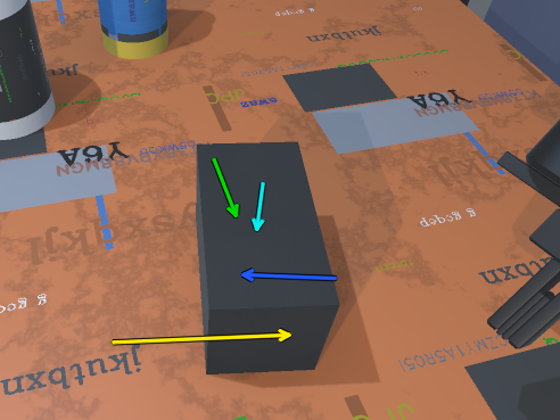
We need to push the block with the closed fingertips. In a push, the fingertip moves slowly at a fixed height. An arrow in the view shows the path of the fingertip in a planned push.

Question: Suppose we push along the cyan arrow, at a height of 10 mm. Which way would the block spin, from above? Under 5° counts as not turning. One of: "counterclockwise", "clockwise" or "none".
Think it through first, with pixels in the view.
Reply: The push goes from (262, 183) to (256, 229).
In the view, it goes mostly down.
The center of mass is at (253, 253). Projected to the push's height, it's at (250, 276).
The push's line passes through the center of mass.
Pushing down, through the center of mass, slides it with almost no turn.
Answer: none
